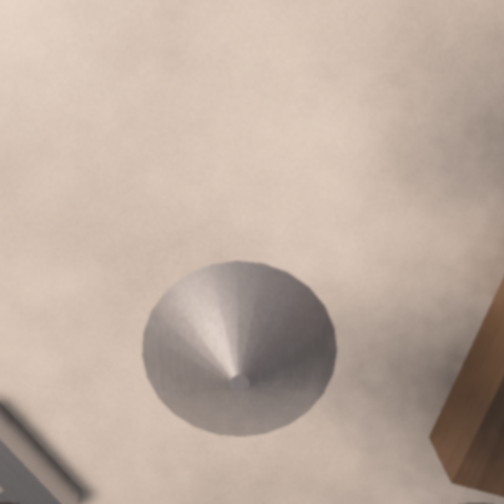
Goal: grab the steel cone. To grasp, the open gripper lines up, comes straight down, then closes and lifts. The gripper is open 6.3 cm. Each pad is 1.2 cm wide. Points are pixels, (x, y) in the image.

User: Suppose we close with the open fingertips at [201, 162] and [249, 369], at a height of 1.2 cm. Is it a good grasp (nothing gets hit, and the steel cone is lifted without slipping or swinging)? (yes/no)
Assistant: no
